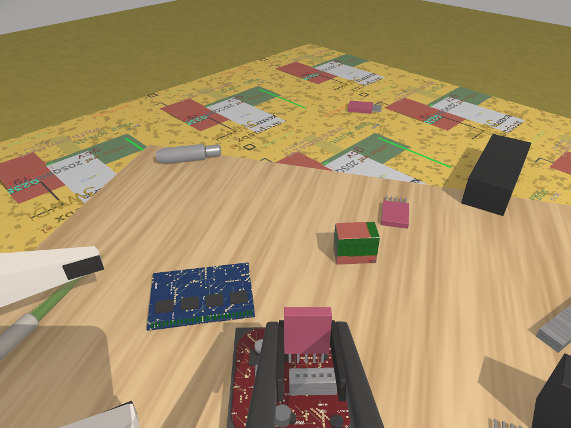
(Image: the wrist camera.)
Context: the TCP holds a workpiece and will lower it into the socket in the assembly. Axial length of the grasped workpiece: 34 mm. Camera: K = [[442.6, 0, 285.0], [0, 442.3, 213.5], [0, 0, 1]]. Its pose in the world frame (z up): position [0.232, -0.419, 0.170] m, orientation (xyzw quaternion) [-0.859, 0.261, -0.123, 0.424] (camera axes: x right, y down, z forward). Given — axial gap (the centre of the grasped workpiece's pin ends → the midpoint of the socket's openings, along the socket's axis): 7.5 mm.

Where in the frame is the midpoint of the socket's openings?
(313, 374)
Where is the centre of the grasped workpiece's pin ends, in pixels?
(306, 362)
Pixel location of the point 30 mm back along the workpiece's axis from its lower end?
(307, 317)
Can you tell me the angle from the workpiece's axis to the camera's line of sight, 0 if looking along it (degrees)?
34°
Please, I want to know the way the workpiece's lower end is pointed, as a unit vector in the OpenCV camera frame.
[0.01, 0.79, 0.61]
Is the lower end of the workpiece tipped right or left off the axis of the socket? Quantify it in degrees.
0°
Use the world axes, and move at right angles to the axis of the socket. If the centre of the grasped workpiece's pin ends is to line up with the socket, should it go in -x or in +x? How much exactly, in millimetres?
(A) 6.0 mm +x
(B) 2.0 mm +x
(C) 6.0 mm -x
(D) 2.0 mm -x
B
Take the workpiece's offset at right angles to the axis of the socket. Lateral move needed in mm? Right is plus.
3.4 mm
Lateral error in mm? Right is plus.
-3.4 mm
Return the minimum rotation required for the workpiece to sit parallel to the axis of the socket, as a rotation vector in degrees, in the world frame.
[0, 0, 0]
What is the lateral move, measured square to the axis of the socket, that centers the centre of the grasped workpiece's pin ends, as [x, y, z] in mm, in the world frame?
[2.0, -3.0, 0.0]
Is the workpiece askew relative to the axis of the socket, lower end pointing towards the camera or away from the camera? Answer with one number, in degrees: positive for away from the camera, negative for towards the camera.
0
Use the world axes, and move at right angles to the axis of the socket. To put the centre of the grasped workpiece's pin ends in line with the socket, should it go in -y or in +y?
-y
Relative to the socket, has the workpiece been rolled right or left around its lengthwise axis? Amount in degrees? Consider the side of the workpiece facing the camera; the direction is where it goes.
left, 1°
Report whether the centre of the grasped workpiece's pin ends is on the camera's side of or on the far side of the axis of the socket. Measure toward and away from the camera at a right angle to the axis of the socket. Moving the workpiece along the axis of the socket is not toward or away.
far side
